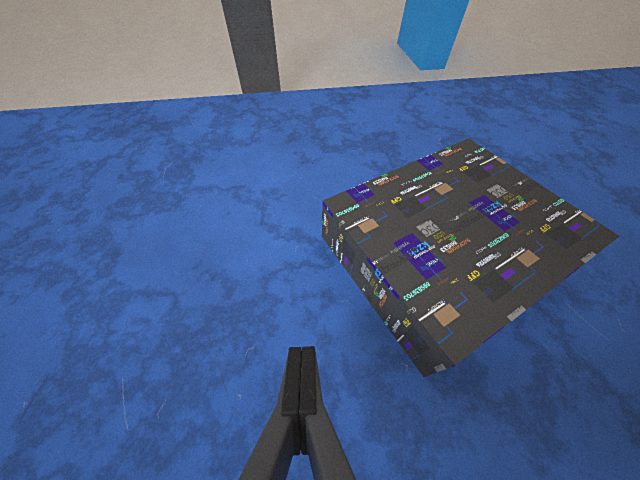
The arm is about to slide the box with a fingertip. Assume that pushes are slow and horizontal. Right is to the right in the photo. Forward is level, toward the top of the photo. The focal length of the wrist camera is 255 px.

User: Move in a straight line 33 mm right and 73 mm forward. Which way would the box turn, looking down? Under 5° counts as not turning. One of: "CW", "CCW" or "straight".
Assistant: CW

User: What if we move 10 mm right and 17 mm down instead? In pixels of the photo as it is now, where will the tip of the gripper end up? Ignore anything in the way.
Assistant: (325, 370)
